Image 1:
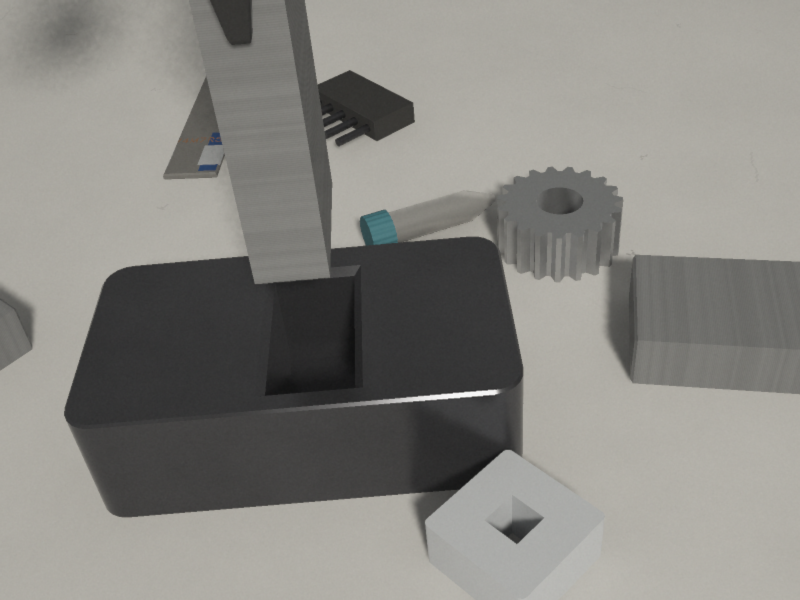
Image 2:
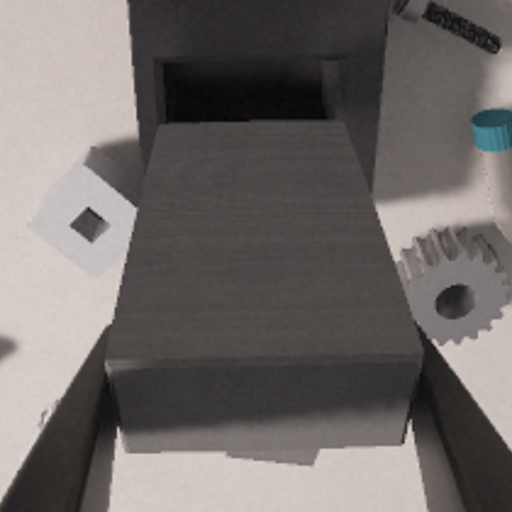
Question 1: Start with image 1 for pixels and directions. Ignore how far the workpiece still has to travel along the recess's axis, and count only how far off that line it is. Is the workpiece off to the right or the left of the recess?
It's off to the right.
